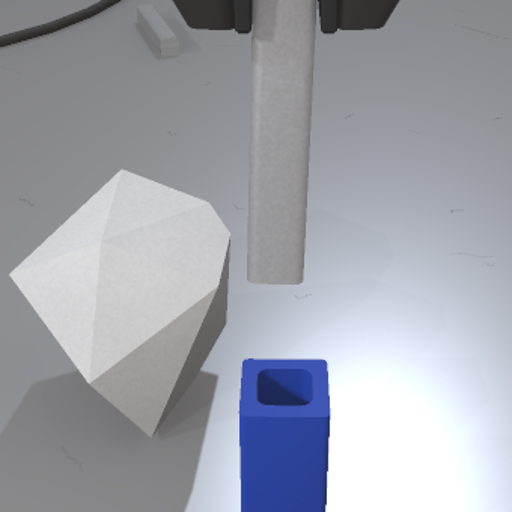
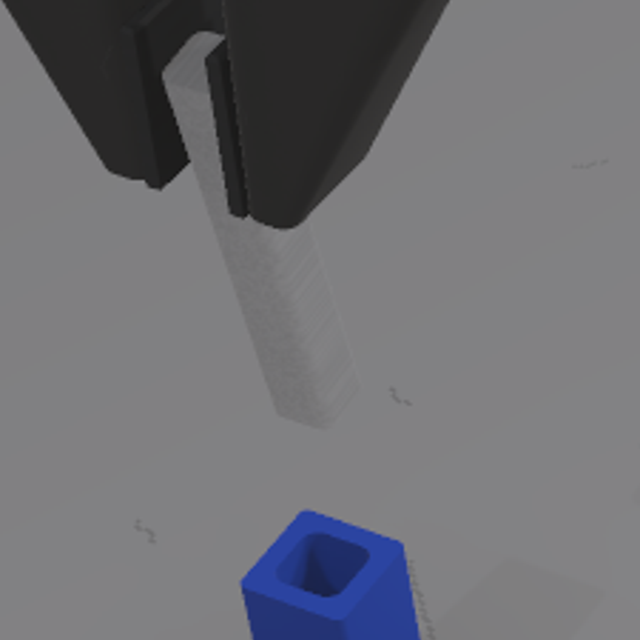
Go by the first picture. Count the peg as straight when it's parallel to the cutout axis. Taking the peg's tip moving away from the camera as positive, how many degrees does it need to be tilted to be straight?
6°
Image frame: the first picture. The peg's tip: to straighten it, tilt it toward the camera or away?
Away, by 6°.
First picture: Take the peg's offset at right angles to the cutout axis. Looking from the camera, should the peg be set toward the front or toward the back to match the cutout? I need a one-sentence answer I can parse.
It should be set toward the back.
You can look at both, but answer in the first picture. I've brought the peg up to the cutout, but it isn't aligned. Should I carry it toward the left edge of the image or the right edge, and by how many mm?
The right edge, 1.6 mm
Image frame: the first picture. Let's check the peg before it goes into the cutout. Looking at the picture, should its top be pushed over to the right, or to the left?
Left
